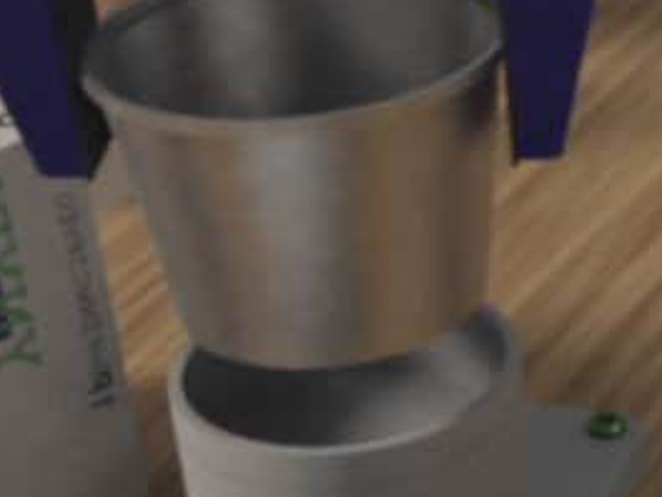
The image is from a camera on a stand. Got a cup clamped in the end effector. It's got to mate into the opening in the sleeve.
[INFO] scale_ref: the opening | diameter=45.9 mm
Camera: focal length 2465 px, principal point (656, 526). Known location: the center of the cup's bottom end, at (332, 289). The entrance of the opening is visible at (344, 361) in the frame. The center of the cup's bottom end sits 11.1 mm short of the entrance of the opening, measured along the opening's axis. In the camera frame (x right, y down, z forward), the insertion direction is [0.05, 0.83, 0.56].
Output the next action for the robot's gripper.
It's lined up and straight, so push it straight in.
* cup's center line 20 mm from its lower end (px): (314, 157)
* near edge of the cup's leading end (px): (343, 365)
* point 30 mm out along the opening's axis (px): (316, 166)
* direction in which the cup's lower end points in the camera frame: [0.05, 0.83, 0.56]
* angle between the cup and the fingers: 0°
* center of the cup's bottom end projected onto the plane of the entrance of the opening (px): (342, 359)
